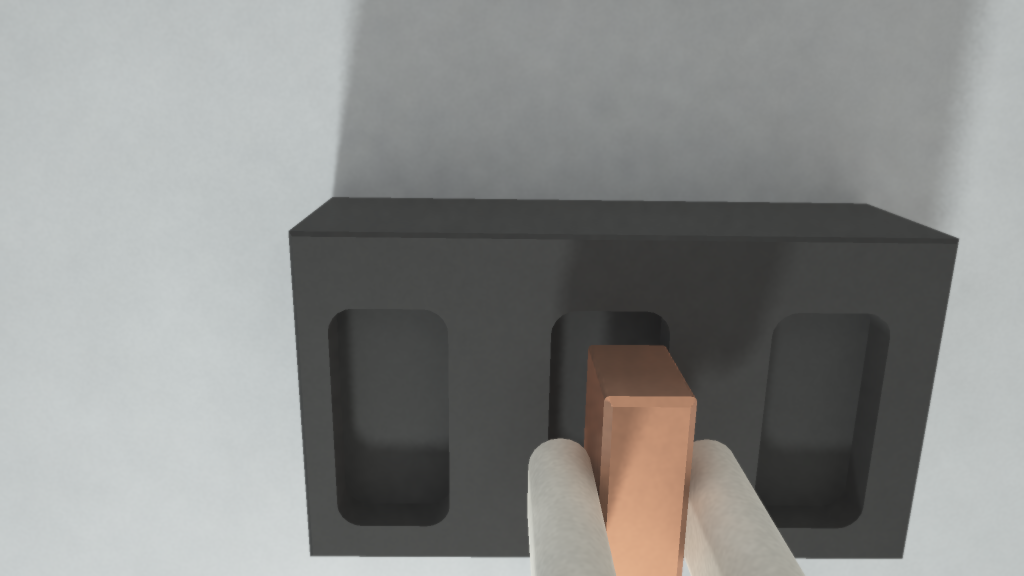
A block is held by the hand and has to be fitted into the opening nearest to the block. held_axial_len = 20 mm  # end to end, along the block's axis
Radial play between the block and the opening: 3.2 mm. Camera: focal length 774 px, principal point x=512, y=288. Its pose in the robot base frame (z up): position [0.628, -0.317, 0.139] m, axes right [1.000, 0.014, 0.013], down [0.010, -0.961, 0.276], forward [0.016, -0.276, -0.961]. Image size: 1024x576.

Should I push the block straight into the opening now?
Yes. It's lined up and straight, so slide it straight in.
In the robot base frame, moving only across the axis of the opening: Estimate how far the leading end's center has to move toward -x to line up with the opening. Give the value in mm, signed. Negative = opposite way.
2
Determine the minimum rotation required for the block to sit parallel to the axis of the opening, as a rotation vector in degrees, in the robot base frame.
[0, 0, 0]
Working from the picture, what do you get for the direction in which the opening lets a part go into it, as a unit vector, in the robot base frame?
[0.00, 0.00, -1.00]
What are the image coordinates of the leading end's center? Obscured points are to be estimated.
x=621, y=436
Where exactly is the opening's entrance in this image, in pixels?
x=606, y=423
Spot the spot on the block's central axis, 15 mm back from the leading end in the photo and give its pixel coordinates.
x=638, y=488
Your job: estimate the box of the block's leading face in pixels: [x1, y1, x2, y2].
[585, 347, 659, 518]
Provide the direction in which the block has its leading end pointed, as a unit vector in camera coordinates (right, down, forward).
[-0.01, -0.28, 0.96]
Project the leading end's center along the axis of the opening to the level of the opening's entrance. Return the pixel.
x=618, y=428
